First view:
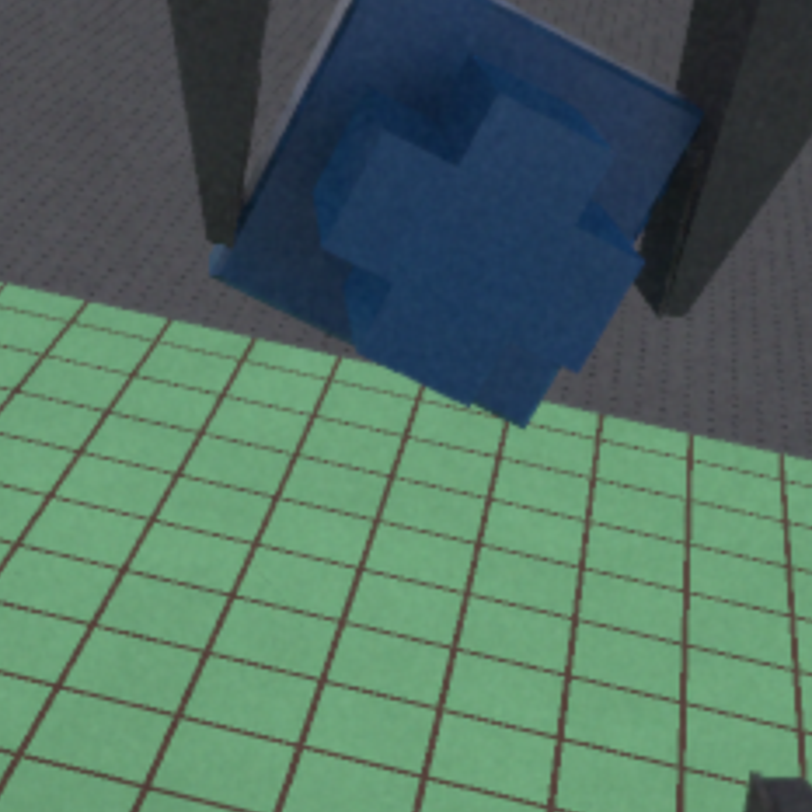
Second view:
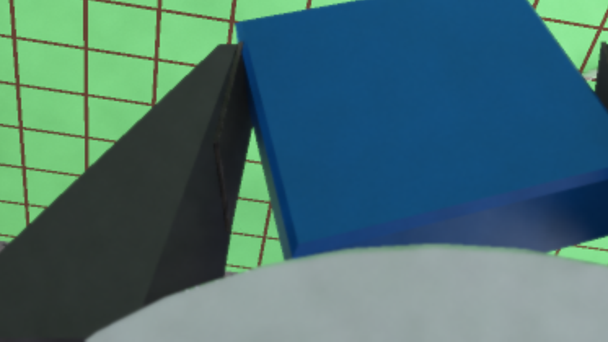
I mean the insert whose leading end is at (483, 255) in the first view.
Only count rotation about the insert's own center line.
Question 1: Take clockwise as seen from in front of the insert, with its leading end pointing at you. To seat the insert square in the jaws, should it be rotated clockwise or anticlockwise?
Anticlockwise

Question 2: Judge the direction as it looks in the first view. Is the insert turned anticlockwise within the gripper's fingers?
No

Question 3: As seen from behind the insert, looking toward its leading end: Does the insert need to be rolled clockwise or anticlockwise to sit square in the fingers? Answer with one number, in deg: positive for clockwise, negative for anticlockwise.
17

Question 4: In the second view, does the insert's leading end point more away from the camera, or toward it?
Away
